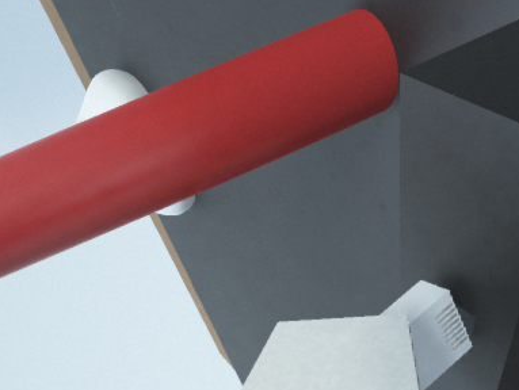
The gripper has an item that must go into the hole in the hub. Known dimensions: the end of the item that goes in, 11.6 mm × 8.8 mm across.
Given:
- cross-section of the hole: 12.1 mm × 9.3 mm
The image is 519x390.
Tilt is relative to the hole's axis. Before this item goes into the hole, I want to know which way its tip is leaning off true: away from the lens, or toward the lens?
Toward the lens
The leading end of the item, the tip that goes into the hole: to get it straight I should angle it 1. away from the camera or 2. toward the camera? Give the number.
1
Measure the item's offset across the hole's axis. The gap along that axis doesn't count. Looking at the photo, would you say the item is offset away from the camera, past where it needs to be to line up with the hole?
No
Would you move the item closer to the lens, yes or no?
No
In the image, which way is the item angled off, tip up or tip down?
Tip up
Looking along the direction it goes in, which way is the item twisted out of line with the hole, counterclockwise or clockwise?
It's twisted 22.2° counterclockwise out of line.
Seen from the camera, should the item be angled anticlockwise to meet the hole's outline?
No
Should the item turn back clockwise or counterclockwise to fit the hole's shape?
clockwise
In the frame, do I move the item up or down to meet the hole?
down
